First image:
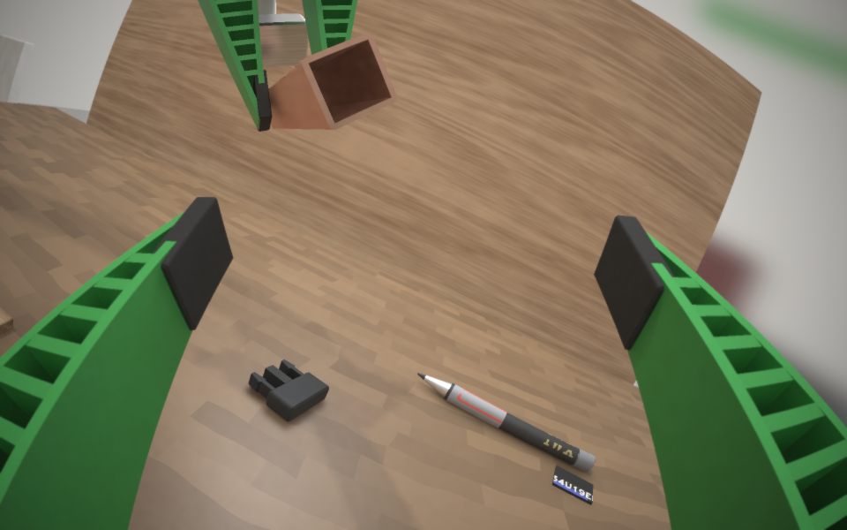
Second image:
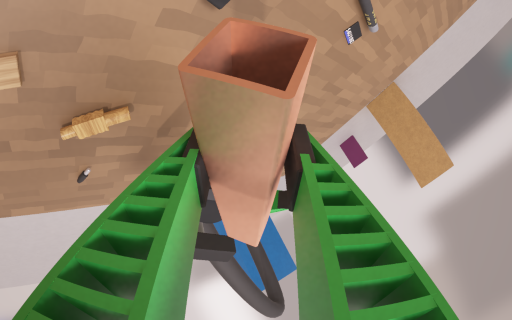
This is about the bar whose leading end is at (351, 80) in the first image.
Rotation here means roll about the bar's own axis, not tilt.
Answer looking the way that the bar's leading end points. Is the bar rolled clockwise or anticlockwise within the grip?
Clockwise

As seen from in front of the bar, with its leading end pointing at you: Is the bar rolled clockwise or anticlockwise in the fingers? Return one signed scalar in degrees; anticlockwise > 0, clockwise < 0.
19

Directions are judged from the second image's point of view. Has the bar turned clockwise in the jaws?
Yes

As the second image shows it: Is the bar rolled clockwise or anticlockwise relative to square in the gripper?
Clockwise
